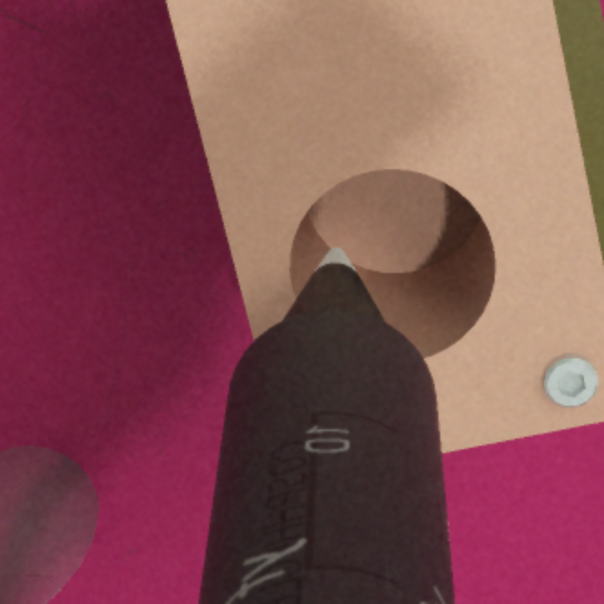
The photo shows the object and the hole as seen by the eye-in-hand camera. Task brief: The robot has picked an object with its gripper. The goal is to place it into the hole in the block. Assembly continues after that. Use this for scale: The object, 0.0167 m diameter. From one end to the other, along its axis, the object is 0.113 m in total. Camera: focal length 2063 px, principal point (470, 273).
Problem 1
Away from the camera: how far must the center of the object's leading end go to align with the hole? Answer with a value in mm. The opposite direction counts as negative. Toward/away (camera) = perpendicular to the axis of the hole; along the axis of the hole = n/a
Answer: 3.8

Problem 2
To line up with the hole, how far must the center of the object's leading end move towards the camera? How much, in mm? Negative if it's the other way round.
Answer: -3.8

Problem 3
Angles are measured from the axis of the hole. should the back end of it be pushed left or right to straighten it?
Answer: left

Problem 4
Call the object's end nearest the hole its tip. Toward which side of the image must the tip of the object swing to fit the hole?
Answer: Right

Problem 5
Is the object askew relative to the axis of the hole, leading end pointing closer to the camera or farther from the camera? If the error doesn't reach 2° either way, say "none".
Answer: none

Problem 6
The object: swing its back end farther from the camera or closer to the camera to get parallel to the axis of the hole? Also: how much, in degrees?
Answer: closer, 1°
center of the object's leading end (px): (336, 255)
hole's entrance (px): (392, 267)
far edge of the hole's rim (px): (386, 362)
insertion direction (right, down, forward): [-0.03, -0.34, 0.94]
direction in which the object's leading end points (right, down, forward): [-0.05, -0.35, 0.93]
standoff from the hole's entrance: 8.1 mm
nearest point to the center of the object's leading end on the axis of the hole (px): (392, 296)
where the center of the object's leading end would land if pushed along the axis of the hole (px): (338, 228)
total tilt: 2°
